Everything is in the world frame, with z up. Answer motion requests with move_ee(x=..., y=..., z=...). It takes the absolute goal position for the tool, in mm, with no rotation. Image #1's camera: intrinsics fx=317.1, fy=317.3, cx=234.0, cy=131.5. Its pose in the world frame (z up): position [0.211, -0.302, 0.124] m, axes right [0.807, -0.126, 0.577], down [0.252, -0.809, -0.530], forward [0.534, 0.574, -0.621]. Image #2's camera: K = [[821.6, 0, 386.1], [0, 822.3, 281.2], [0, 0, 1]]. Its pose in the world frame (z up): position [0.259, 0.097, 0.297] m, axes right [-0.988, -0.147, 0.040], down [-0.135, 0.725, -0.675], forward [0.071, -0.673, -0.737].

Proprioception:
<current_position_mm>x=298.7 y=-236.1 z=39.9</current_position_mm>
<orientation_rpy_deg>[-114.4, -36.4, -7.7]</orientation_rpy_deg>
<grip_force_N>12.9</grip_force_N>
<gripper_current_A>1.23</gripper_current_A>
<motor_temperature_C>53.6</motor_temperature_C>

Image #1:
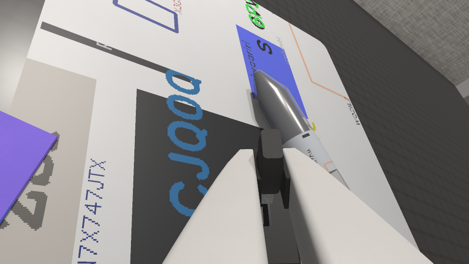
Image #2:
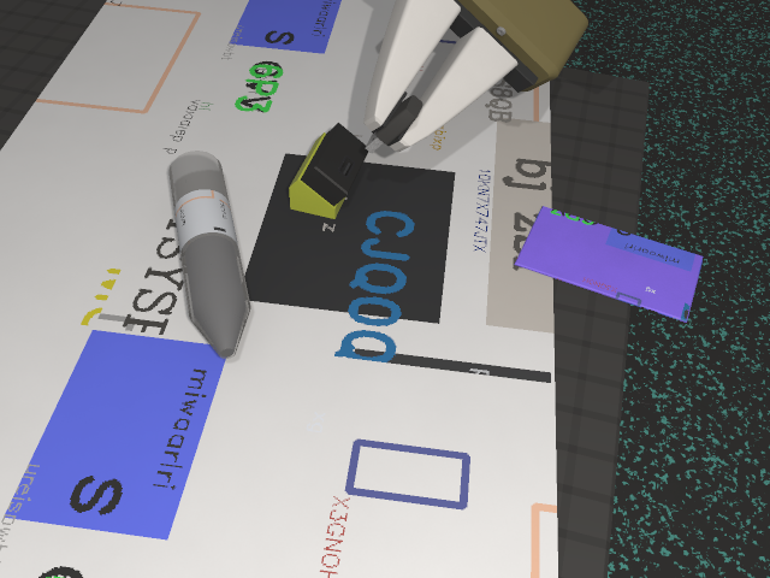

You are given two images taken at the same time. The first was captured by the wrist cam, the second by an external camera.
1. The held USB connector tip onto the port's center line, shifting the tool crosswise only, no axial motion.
move_ee(x=298.7, y=-236.3, z=39.9)
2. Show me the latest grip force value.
12.9 N
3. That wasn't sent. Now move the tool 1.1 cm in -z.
move_ee(x=298.7, y=-236.1, z=28.9)
